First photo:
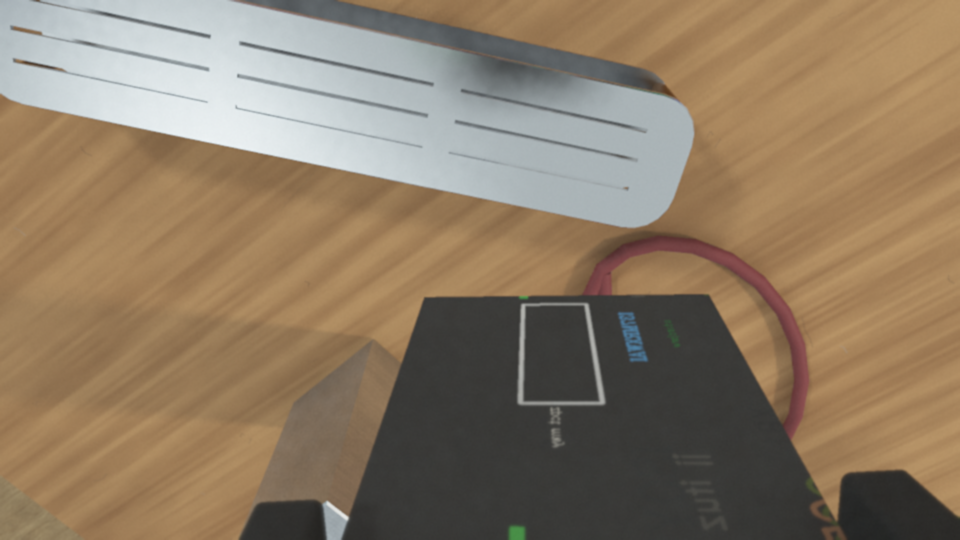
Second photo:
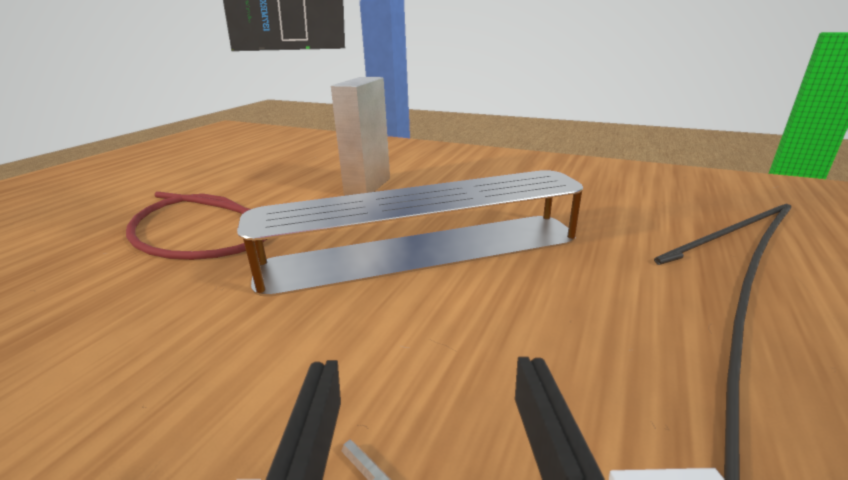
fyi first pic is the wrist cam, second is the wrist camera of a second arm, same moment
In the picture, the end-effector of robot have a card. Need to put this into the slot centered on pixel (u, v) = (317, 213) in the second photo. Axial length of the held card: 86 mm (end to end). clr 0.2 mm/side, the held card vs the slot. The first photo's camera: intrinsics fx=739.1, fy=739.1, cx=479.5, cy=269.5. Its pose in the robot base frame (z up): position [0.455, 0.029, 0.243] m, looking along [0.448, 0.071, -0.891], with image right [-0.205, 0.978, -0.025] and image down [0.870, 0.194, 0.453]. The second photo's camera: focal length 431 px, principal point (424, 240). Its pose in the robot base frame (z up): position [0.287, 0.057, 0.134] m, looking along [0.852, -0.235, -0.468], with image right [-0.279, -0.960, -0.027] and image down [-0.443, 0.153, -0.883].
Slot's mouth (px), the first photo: (547, 141)
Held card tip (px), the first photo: (564, 297)
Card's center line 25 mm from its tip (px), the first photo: (570, 359)
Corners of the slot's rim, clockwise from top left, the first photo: (458, 120), (634, 157), (633, 161), (457, 124)
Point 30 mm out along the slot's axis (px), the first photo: (553, 176)
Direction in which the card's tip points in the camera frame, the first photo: [0.07, -0.36, 0.93]
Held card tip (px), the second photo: (291, 49)
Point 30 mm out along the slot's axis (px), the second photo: (309, 161)
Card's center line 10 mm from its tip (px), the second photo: (289, 26)
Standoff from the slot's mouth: 83.3 mm
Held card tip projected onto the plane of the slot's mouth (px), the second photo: (316, 209)
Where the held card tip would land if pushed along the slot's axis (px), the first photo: (542, 158)
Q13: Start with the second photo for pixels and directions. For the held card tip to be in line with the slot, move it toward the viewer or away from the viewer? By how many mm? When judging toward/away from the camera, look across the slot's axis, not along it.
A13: 5.3 mm toward
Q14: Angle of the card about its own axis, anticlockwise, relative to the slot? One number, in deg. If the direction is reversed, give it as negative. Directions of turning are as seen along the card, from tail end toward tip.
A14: 14
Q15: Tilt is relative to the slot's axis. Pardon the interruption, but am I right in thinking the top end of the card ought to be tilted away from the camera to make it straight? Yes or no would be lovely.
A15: Yes
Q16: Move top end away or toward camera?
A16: away
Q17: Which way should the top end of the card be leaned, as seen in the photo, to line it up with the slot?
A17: Left
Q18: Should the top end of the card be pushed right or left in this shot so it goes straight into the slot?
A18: Left.
